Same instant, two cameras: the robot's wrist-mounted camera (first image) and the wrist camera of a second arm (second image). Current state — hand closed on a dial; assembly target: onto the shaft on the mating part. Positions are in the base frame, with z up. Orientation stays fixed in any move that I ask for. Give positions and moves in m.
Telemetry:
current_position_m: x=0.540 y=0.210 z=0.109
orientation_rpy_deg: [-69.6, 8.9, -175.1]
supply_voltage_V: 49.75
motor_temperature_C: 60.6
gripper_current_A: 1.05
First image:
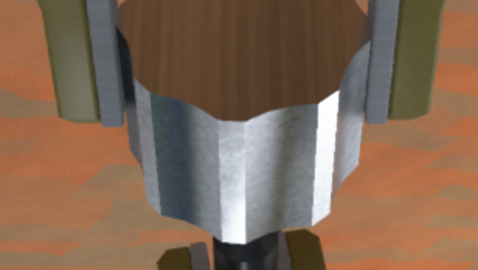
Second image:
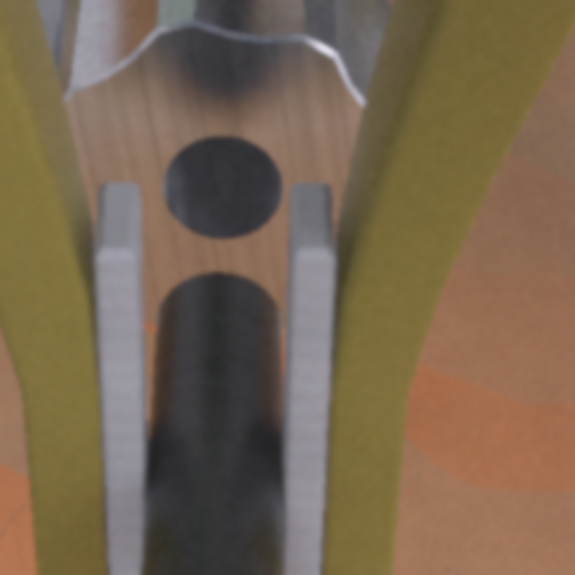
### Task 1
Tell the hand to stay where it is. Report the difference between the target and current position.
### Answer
x=0.000 y=0.000 z=0.000
